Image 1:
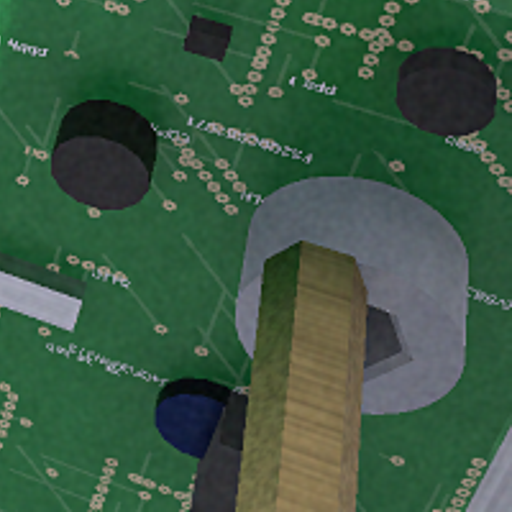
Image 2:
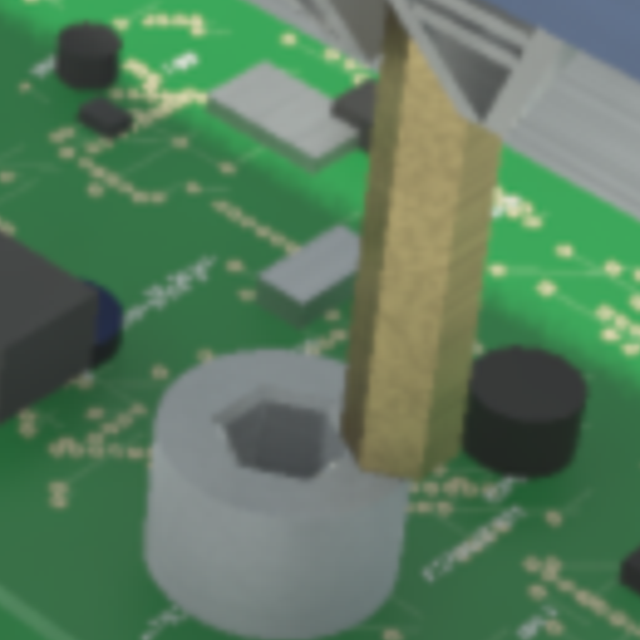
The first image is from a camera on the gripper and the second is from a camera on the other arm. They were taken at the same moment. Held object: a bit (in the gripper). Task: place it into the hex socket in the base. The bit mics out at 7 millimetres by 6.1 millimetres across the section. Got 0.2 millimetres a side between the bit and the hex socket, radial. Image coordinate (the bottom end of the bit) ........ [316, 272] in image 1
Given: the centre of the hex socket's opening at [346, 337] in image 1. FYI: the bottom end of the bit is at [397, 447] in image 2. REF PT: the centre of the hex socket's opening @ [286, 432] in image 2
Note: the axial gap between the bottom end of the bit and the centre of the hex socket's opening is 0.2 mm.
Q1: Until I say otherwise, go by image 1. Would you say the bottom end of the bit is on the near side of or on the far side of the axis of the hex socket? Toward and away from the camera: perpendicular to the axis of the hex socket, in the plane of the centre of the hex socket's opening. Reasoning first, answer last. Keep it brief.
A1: Image 1: tip at [316, 272], hex socket at [346, 337]
Image 2: tip at [397, 447], hex socket at [286, 432]
Let g be the gap along the axis, d the offset away from image 1's camera, and s the offset to the right in image 1
s ≈ -2.5 mm
In image 1 it looks -4.2 mm out along the axis: 0.7 g + 0.72 d + 0.01 s = -4.2
In image 2 it looks 6.5 mm across the axis (right is positive): -0.9 d - 0.43 s = 6.5
Solving: g = 0.2 mm, d = -6.0 mm
Final answer: near side
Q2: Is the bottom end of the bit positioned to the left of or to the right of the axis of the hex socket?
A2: left
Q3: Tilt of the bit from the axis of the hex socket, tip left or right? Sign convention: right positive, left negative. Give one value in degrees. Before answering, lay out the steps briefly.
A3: Tip at [316, 272]
20 mm back along its center line: [298, 481]
If it were straight, that would be at [290, 477]
The difference has a component of 8.0 px right
At about 17.28 px/mm, that's 8.0 / 17.28 = 0.5 mm
Its rear end leans asin(0.5 / 20) = 1° that way, so its tip points left
Final answer: -1
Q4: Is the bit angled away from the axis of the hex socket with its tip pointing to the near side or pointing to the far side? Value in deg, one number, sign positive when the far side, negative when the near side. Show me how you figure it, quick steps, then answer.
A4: If it were straight, the bit would be seen about 43° from end-on
It's seen about 43° from end-on
Its rear end leans 43 - 43 = 0°
Final answer: 0
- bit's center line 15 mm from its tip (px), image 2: [423, 244]
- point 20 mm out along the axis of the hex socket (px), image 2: [321, 154]
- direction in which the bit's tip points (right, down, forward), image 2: [-0.03, 0.79, 0.61]
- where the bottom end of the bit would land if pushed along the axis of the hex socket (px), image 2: [397, 450]
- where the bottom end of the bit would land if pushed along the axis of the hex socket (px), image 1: [316, 270]
